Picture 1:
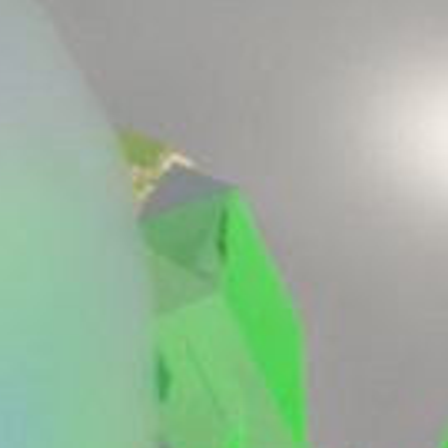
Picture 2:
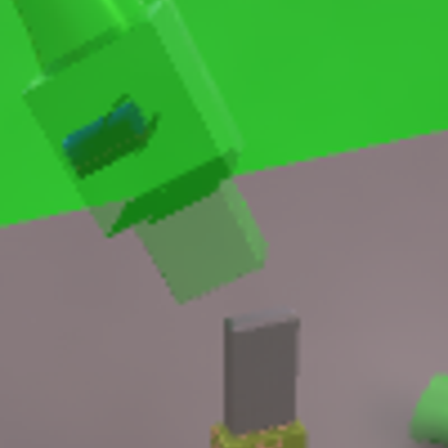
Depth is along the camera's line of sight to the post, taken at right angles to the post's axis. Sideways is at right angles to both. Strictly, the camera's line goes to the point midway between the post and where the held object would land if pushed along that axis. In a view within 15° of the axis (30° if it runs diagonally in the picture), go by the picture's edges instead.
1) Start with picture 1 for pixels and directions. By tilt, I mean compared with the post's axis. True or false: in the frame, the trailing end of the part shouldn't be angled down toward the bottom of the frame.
True

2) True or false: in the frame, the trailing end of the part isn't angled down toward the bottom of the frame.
False

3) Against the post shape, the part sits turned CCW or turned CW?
CW

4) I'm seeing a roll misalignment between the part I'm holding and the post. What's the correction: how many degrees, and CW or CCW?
26° CCW

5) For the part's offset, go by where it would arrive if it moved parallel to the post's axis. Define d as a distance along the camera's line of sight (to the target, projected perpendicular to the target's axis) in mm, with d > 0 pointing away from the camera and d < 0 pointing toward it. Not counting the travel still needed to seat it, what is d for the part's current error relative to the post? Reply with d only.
-9.1

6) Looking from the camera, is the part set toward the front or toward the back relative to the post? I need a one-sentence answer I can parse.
It is set toward the front.

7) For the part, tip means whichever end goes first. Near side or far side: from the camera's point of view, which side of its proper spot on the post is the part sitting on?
Near side

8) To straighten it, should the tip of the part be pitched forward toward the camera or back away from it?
The tip should be pitched forward toward the camera.

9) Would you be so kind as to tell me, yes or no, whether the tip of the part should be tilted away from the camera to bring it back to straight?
No

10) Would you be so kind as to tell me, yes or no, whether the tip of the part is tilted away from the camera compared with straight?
Yes
